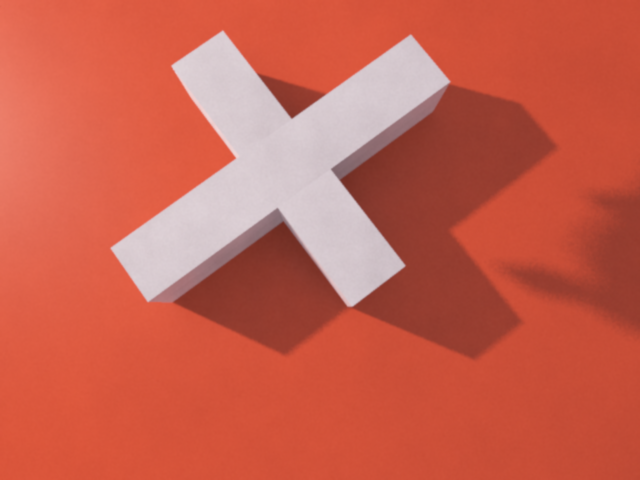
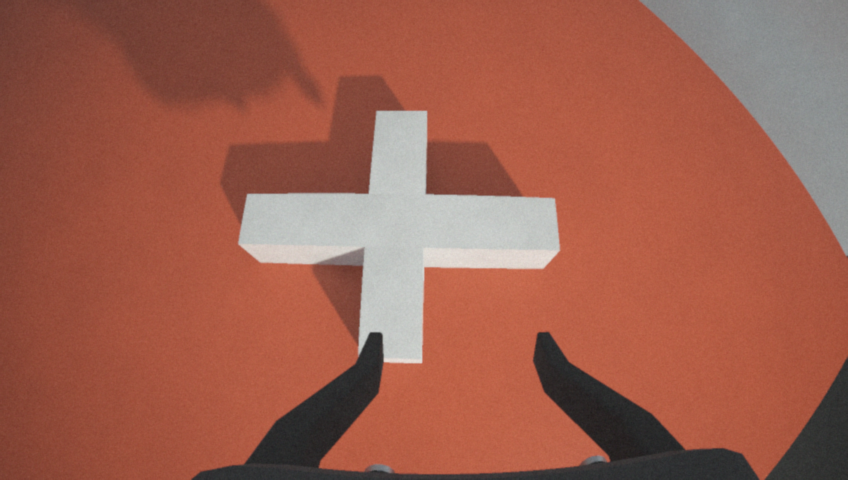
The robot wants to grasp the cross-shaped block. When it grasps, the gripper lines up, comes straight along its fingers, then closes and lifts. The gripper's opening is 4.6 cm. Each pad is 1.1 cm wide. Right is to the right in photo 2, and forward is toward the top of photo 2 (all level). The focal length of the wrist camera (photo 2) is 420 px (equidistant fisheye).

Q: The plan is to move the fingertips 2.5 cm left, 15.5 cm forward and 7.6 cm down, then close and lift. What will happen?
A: The fingers miss it, and close on air.

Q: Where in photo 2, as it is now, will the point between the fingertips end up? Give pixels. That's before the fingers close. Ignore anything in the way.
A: (400, 97)

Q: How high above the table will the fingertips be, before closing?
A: 3.0 cm
